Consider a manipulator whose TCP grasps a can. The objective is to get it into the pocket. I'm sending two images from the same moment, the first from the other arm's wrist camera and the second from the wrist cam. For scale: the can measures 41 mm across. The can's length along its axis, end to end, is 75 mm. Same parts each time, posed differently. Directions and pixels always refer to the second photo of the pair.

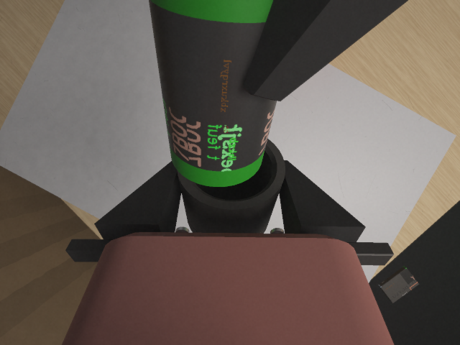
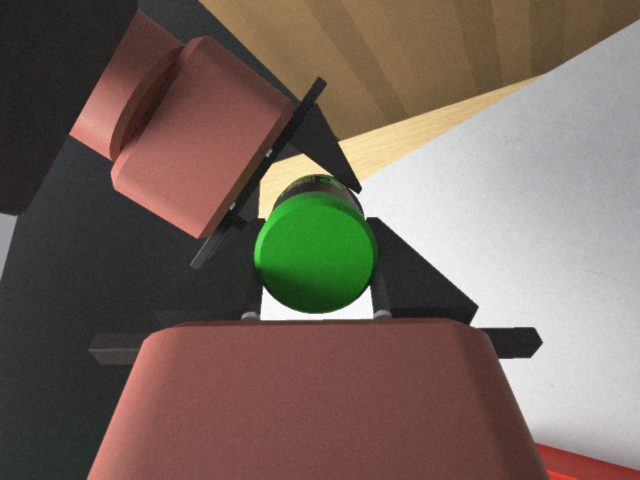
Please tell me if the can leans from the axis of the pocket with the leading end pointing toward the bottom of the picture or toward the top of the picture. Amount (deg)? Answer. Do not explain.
4° up
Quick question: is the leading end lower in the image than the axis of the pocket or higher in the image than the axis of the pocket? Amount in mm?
9 mm higher

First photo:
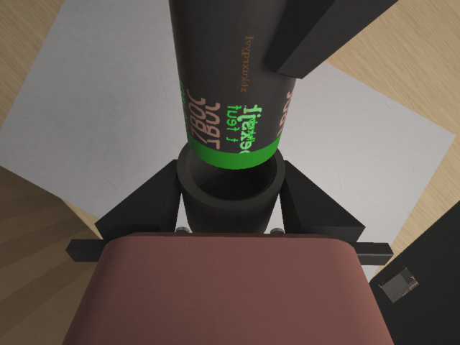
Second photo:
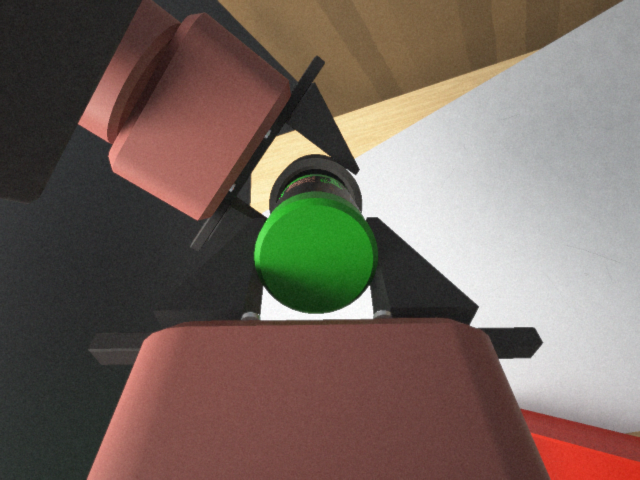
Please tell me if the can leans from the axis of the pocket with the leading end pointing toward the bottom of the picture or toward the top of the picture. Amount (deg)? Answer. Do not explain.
0°
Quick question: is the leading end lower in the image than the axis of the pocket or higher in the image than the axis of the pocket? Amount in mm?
0 mm

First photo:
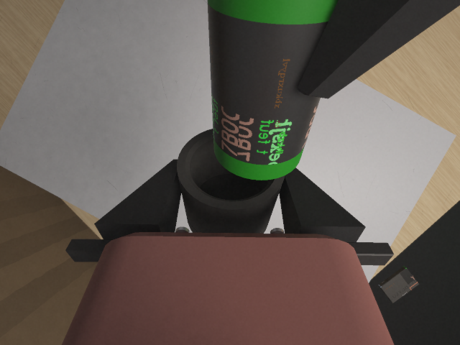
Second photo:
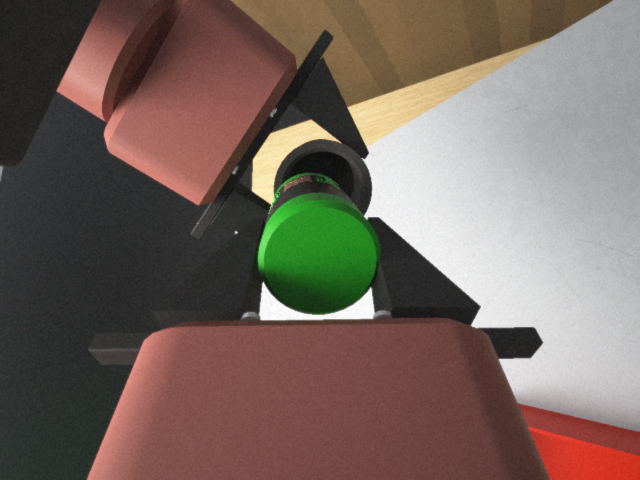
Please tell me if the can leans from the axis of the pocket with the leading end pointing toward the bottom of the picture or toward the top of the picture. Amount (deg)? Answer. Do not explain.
1° up
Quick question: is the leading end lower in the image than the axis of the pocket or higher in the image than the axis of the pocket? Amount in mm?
9 mm lower

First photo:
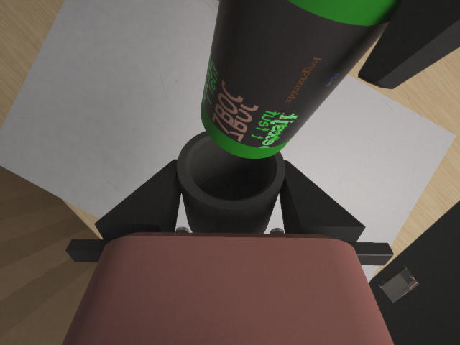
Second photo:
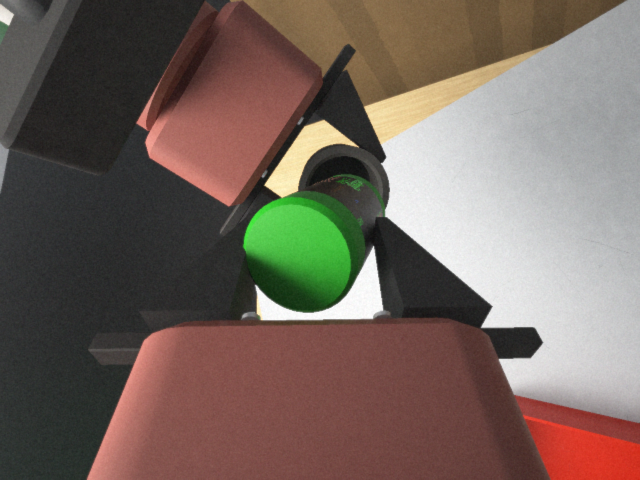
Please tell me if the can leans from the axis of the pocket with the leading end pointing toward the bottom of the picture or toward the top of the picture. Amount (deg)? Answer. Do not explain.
0°
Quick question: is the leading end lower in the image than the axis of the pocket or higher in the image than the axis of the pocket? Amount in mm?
7 mm lower

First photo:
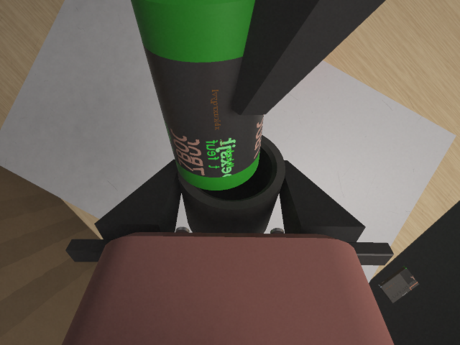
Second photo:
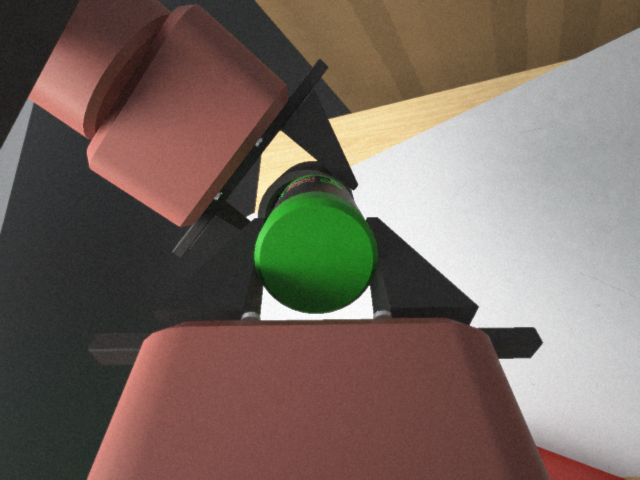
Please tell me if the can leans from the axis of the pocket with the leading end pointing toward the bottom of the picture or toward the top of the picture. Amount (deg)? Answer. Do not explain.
2° down
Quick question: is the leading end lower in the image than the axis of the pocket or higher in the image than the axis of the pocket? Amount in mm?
5 mm higher

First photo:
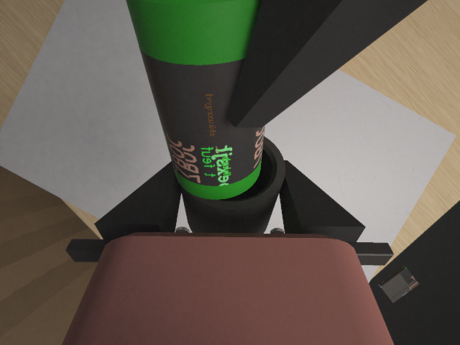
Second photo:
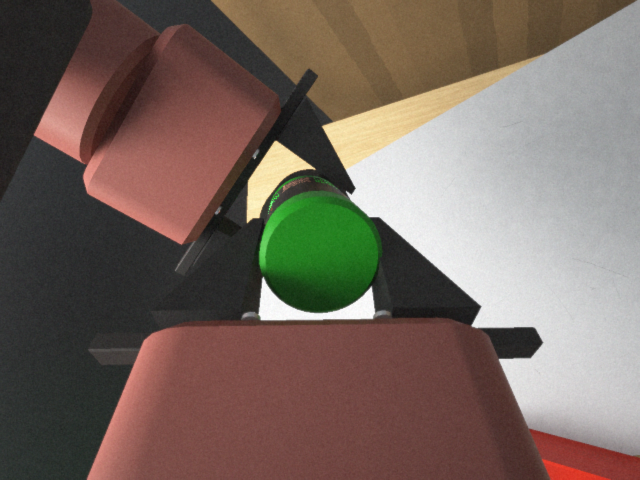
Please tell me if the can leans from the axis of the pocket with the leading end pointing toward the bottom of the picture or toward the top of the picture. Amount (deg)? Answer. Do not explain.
1° down
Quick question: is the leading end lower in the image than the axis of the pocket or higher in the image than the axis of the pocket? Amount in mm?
8 mm higher
